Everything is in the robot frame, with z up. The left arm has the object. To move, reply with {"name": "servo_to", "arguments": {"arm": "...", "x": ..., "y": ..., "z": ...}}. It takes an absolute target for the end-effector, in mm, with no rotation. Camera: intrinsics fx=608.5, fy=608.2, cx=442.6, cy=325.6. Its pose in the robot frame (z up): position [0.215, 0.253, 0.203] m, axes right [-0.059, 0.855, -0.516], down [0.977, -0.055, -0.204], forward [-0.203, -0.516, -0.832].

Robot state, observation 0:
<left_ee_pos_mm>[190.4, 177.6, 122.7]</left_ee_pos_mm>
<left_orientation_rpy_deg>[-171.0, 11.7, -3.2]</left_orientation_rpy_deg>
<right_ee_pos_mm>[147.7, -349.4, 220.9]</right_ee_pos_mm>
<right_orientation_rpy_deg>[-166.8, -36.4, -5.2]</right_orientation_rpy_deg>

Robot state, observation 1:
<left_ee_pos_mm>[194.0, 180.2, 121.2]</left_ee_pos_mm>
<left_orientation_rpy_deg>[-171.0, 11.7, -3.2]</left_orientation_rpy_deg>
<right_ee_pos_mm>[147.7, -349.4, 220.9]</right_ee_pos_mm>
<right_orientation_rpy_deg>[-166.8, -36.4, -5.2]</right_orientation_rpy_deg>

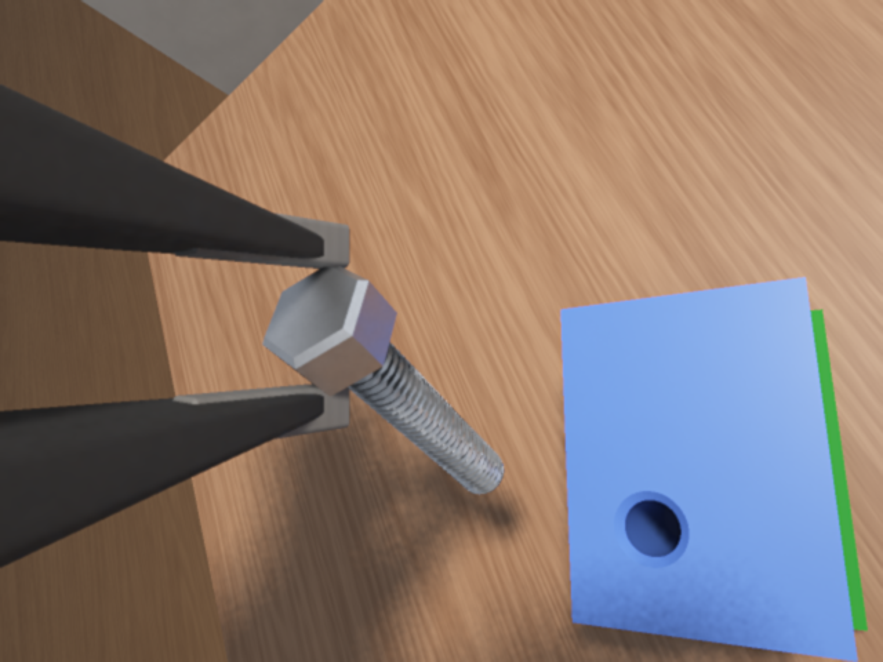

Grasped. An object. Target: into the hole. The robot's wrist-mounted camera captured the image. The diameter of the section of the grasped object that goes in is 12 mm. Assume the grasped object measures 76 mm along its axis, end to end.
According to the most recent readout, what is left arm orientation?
[-171.0, 11.7, -3.2]
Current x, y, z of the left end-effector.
[194.0, 180.2, 121.2]
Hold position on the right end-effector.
{"name": "servo_to", "arguments": {"arm": "right", "x": 147.7, "y": -349.4, "z": 220.9}}
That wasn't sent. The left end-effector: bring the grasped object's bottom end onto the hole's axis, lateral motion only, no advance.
{"name": "servo_to", "arguments": {"arm": "left", "x": 203.6, "y": 220.6, "z": 121.2}}
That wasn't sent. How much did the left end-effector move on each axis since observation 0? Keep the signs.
[3.6, 2.6, -1.5]
